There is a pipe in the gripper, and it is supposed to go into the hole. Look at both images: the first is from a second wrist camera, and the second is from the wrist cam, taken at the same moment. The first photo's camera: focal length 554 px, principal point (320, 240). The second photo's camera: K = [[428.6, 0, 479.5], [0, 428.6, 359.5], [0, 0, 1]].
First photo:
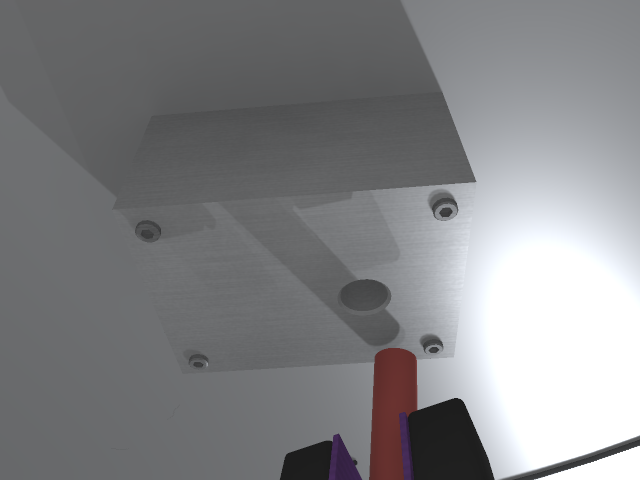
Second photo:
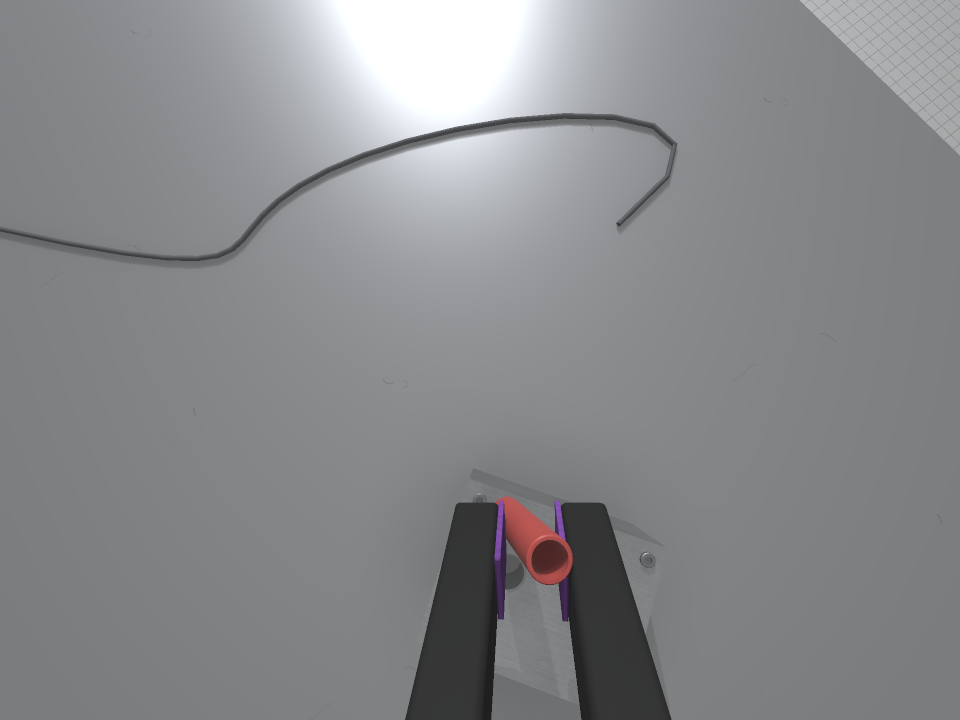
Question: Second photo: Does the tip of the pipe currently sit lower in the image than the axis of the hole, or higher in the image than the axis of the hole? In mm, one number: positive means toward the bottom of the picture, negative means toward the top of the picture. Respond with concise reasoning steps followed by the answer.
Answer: Tip at (506, 512), hole at (508, 572)
Gap along the axis ≈ 3.7 mm
Pushed straight in, it lands at (506, 510)
Its miss has a component of 62.6 px toward the top of the picture
Scale that way ≈ 3.19 px/mm
Offset = 62.6 / 3.19 = 19.6 mm
=> -19.6

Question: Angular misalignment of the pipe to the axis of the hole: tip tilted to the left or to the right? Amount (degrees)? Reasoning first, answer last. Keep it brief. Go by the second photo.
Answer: Tip at (506, 512)
50 mm back along its center line: (548, 558)
If it were straight, that would be at (517, 560)
The difference has a component of 32.0 px to the right
At about 4.77 px/mm, that's 32.0 / 4.77 = 6.7 mm
Its back end leans asin(6.7 / 50) = 8° that way, so its tip points to the left
=> 8 degrees left

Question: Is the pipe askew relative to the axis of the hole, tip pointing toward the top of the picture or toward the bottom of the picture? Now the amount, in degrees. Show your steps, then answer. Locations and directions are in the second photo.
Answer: Tip at (506, 512)
50 mm back along its center line: (548, 558)
If it were straight, that would be at (517, 560)
The difference has a component of 1.6 px toward the top of the picture
At about 5.03 px/mm, that's 1.6 / 5.03 = 0.3 mm
Its back end leans asin(0.3 / 50) = 0° that way
=> 0 degrees

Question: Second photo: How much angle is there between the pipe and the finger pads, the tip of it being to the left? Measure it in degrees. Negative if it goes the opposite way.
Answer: 13
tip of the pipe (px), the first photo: (395, 359)
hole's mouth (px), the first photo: (364, 297)
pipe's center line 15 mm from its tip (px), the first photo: (394, 418)
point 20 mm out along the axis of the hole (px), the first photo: (371, 374)
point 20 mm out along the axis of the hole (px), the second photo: (511, 597)
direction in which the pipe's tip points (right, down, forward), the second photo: [-0.12, 0.15, 0.98]
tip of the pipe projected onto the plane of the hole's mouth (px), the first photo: (393, 347)

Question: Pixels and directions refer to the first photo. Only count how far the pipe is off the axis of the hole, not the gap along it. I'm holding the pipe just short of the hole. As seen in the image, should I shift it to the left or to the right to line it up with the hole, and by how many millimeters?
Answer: To the left, 5.4 mm
